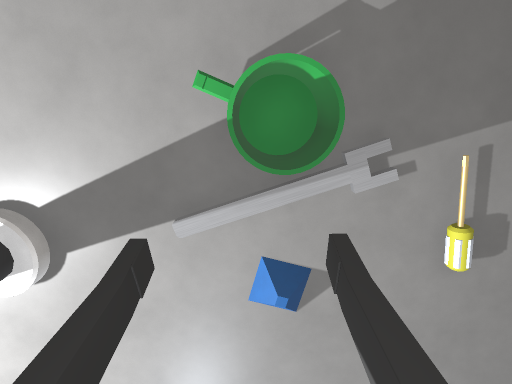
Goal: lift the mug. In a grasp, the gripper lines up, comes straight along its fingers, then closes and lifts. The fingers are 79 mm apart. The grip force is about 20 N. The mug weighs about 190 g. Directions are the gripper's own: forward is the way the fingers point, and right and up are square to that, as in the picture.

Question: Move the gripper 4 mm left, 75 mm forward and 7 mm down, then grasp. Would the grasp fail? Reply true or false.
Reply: true

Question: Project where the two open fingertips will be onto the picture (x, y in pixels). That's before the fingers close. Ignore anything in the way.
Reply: (180, 187) and (296, 184)

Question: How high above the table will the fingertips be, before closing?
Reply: 83 mm

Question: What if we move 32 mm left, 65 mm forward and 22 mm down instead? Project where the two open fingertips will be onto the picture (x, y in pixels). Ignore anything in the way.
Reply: (140, 214) and (257, 211)

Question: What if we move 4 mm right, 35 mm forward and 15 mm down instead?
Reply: (181, 231) and (318, 228)

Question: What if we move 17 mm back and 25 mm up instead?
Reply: (122, 232) and (343, 226)

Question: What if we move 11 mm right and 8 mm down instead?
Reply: (178, 265) and (350, 261)
